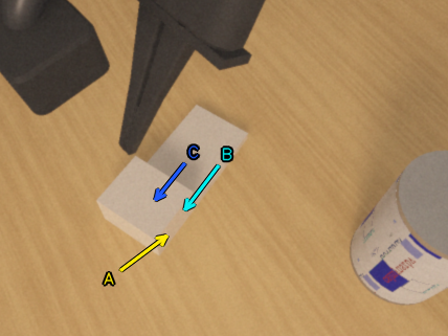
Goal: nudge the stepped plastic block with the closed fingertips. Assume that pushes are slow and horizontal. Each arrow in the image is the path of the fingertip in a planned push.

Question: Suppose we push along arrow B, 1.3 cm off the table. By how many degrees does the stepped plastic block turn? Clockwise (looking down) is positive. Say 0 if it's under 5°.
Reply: 9
